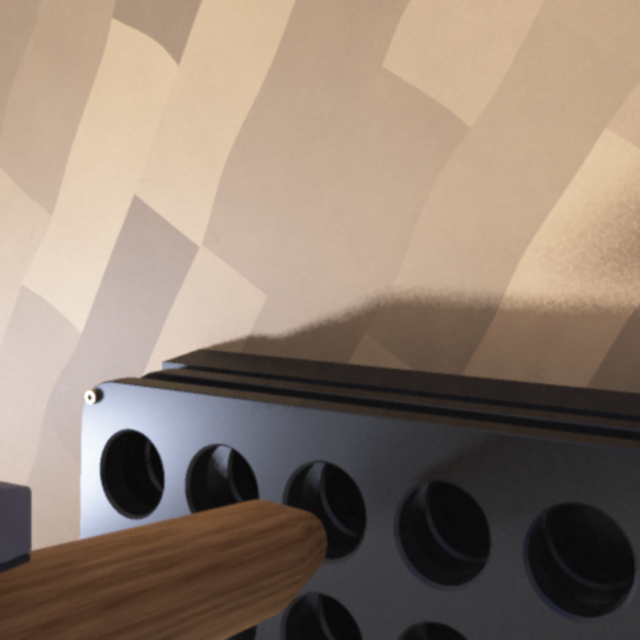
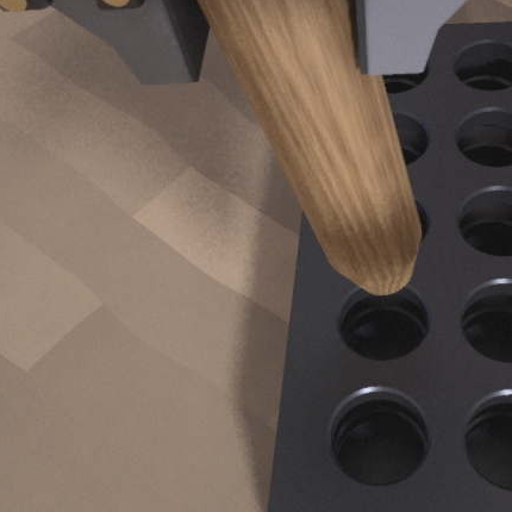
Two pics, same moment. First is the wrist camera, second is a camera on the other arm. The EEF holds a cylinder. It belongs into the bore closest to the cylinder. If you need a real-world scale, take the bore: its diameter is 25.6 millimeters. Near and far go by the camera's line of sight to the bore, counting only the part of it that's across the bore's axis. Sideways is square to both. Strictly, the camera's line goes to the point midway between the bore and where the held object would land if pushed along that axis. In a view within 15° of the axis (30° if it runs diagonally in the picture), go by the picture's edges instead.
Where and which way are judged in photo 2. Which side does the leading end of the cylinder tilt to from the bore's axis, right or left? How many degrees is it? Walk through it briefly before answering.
Leading end at (385, 271)
50 mm back along its center line: (331, 129)
If it were straight, that would be at (379, 127)
The difference has a component of 48.6 px left
At about 5.07 px/mm, that's 48.6 / 5.07 = 9.6 mm
Its tail end leans asin(9.6 / 50) = 11° that way, so its leading end points right
Final answer: right, 11 deg

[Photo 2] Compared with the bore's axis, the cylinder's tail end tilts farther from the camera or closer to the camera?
farther

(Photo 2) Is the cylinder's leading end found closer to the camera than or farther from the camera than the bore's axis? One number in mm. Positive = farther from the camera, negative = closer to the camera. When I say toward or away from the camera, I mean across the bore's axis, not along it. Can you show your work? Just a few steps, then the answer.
Photo 2: leading end at (385, 271), bore at (383, 318)
Photo 1: leading end at (300, 543), bore at (323, 512)
Let g be the gap along the axis, d the offset away from photo 2's camera, and s the offset to the right in photo 2
s ≈ 1.2 mm
In photo 2 it looks 12.4 mm out along the axis: 0.5 g + 0.87 d - 0.01 s = 12.4
In photo 1 it looks 7.5 mm out along the axis: 0.67 g - 0.64 d + 0.36 s = 7.5
Solving: g = 15.6 mm, d = 5.3 mm
Final answer: 5.3

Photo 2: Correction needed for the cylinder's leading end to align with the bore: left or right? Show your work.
Leading end at (385, 271), bore at (383, 318)
Gap along the axis ≈ 15.6 mm
Pushed straight in, it lands at (386, 301)
Its miss has a component of 4.2 px right
Scale that way ≈ 3.46 px/mm
Offset = 4.2 / 3.46 = 1.2 mm
Final answer: left
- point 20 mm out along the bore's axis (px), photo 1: (269, 543)
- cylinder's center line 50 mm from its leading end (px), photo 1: (112, 608)
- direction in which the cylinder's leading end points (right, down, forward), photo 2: [0.28, 0.46, 0.85]
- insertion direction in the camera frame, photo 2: [0.09, 0.45, 0.89]
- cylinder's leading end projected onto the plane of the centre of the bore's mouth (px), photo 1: (340, 518)

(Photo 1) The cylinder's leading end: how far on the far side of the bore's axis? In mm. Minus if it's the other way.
-4.0

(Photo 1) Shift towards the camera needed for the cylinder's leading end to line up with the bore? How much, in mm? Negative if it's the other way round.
-4.0
